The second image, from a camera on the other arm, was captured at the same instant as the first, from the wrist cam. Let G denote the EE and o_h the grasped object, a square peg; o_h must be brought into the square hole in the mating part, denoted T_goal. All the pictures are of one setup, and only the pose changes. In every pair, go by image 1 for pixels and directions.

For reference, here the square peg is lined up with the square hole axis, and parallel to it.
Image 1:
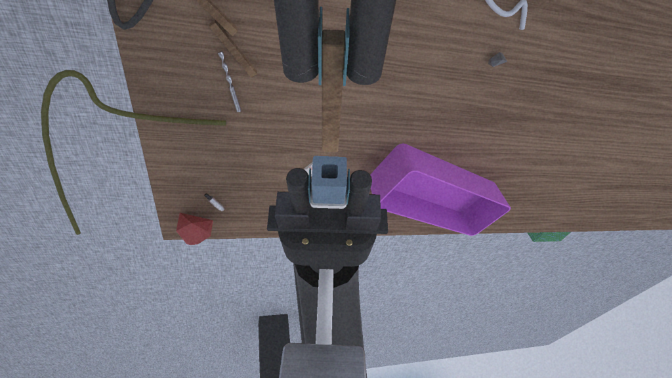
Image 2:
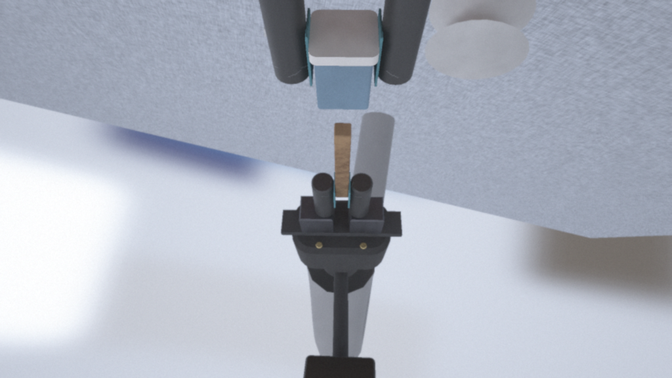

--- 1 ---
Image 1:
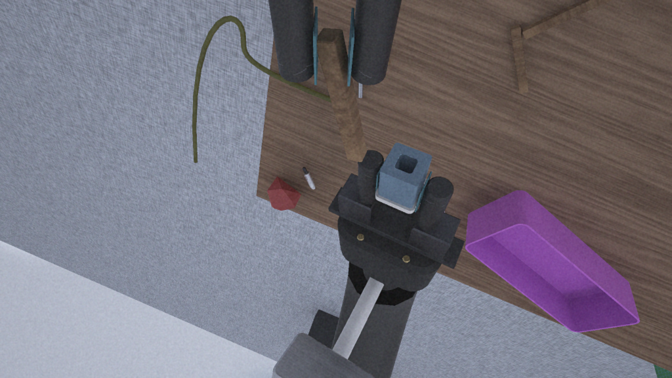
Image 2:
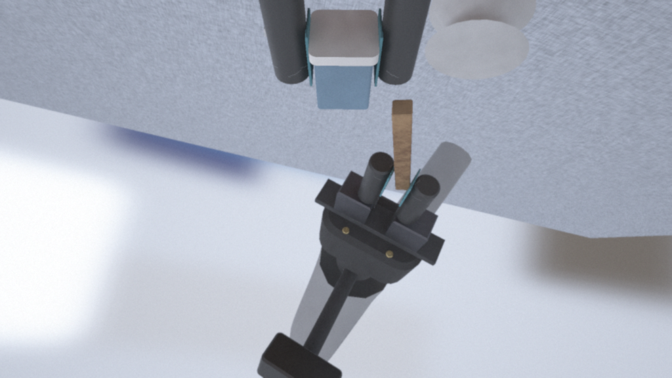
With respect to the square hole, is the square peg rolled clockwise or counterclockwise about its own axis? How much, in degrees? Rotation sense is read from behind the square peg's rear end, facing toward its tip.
counterclockwise, 5°
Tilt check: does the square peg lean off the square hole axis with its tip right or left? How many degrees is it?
right, 9°
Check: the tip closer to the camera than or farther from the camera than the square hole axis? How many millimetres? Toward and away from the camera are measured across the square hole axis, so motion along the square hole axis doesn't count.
farther, 1.6 mm
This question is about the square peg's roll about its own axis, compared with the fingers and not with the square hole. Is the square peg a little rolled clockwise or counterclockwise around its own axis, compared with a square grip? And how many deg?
clockwise, 23°
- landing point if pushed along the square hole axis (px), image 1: (357, 156)
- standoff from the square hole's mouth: 1.7 mm
